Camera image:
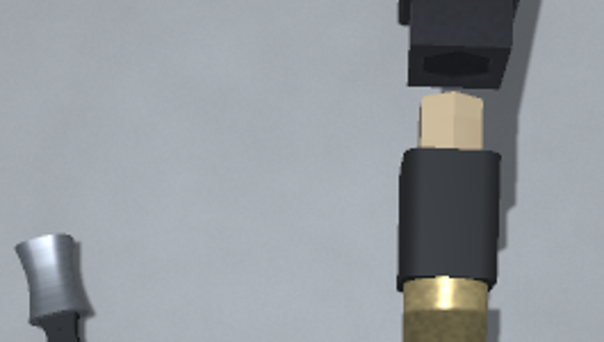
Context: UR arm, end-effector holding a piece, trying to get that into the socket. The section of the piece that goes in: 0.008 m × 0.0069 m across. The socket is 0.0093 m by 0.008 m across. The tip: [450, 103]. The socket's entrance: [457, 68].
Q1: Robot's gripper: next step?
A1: Turn the piece 3.0° counterclockwise, as seen from its rear end. Move the piece 1 mm right and 3 mm away from the camera. Then guide it straight in.
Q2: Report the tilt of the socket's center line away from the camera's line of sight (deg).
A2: 68.1°
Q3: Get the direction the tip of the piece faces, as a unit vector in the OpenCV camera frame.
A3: [0.03, -0.99, 0.11]
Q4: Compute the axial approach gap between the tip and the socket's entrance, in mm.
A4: 5 mm
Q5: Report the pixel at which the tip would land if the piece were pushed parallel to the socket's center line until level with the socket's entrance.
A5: [451, 58]
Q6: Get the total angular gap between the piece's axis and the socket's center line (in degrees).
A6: 0.3°
